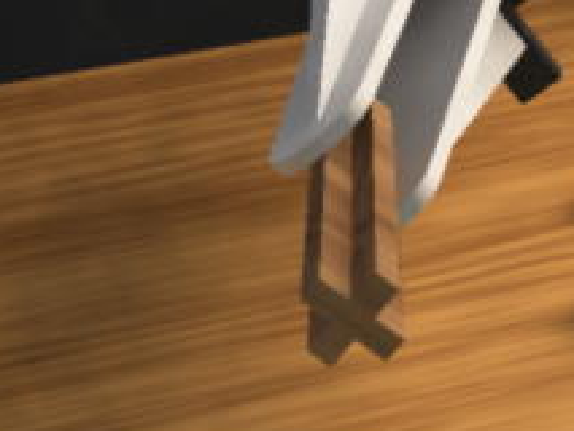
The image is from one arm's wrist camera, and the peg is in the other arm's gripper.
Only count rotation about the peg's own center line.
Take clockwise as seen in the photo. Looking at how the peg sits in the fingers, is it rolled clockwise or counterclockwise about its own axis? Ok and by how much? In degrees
Counterclockwise, 12°
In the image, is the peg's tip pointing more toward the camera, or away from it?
Toward
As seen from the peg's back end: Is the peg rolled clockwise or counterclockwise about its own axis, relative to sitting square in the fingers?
Clockwise
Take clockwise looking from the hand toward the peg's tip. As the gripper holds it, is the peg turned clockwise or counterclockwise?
Clockwise
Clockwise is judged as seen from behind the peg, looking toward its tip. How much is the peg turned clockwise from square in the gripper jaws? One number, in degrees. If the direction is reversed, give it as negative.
12
